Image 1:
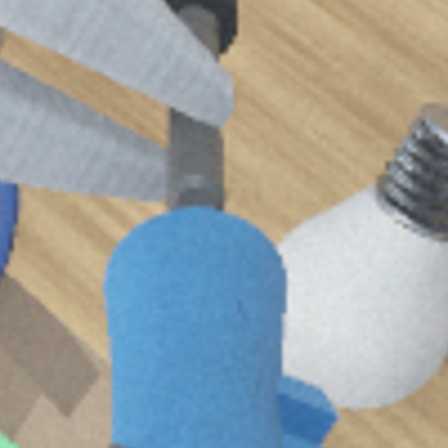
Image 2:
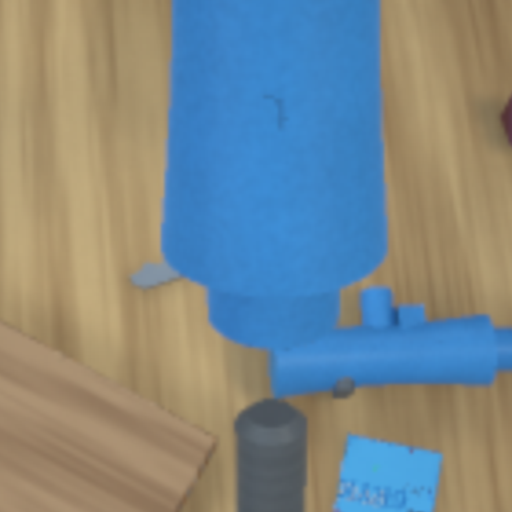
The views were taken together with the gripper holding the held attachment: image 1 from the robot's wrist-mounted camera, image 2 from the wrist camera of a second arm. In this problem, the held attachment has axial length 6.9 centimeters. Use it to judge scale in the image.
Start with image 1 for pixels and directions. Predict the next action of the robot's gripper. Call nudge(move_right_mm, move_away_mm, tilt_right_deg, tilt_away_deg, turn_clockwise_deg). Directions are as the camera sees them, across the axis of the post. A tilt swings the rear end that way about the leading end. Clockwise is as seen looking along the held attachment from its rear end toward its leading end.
nudge(0.1, -0.1, 0, 0, 0)
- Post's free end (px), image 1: [195, 204]
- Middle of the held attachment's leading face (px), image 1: [195, 252]
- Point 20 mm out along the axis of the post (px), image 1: [196, 288]
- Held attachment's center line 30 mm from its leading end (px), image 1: [196, 401]
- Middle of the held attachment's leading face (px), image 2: [273, 315]
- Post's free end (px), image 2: [271, 413]
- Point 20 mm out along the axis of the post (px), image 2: [272, 236]
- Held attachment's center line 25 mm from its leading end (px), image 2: [275, 66]
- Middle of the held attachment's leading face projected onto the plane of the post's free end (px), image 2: [272, 413]
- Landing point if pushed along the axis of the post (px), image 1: [195, 205]
